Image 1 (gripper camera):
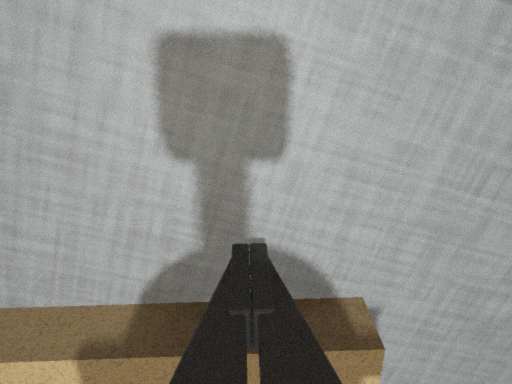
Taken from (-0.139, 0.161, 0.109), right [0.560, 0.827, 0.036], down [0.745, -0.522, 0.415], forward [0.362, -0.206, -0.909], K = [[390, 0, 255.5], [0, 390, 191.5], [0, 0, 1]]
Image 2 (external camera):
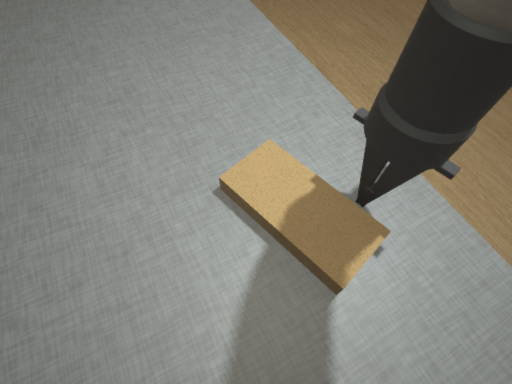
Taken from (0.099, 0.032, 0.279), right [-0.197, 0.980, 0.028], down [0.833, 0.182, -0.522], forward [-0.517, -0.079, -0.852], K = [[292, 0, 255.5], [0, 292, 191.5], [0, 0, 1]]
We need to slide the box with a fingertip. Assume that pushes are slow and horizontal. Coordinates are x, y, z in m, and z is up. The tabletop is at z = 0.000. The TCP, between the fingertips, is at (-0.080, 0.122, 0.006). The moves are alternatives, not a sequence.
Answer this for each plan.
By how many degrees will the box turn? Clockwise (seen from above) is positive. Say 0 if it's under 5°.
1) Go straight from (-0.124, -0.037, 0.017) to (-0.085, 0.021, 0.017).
0
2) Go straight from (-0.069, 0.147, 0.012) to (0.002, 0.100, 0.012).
32
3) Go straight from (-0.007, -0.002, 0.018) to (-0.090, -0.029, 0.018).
14
